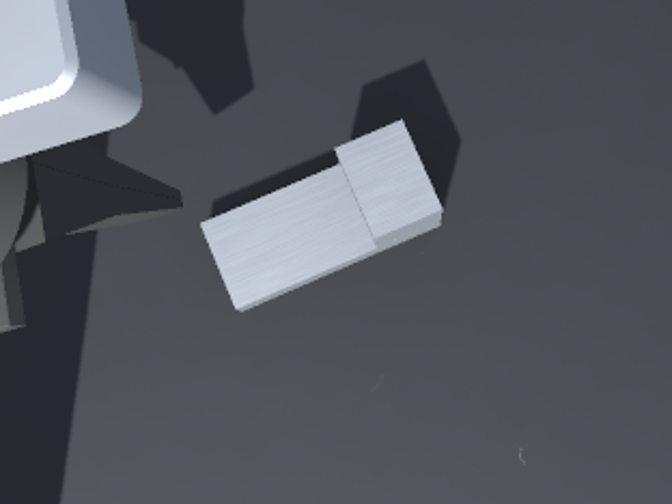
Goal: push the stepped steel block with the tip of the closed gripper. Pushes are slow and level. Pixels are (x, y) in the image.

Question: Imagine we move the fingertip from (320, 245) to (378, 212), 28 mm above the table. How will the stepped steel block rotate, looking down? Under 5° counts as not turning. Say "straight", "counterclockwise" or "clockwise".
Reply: counterclockwise

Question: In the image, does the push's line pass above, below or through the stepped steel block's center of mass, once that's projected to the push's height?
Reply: Below it

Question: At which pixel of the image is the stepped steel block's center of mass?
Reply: (347, 210)

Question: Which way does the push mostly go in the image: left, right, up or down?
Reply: right
